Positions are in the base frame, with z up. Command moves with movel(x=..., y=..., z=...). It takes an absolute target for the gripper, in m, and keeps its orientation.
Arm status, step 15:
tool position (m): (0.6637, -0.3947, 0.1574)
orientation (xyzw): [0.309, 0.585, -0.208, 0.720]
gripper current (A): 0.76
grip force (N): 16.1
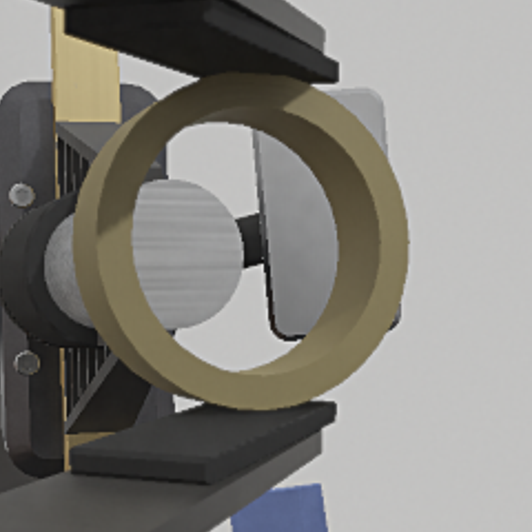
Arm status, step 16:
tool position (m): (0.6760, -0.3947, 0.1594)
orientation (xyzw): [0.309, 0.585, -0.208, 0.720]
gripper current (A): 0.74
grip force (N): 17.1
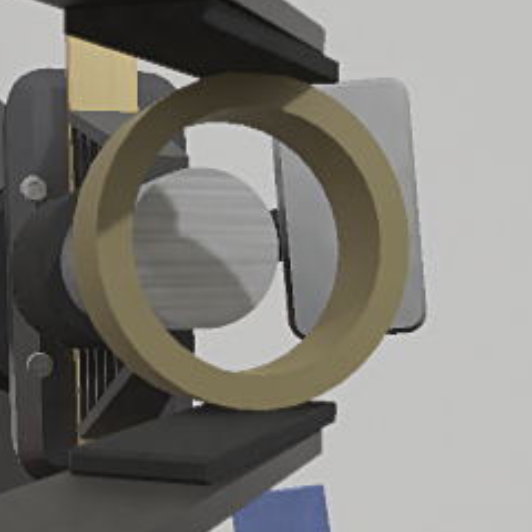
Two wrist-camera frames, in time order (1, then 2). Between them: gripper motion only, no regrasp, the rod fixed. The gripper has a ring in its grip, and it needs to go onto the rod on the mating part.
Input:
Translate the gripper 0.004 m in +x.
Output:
movel(x=0.6800, y=-0.3947, z=0.1594)

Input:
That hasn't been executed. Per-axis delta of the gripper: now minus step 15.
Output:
(0.0123, 0.0000, 0.0020)

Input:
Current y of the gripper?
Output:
-0.3947
